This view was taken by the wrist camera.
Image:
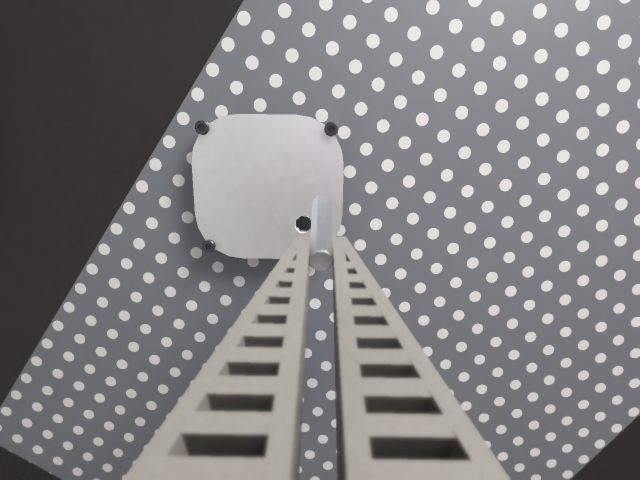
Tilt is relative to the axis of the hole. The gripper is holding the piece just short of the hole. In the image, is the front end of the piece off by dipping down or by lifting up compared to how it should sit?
up
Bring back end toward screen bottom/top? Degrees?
Toward screen top, 19°
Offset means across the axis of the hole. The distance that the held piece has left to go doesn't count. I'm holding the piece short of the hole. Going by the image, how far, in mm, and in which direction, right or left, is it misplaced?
7.8 mm, right
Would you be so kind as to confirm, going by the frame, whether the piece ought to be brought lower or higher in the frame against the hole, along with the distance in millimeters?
Lower, 11.8 mm
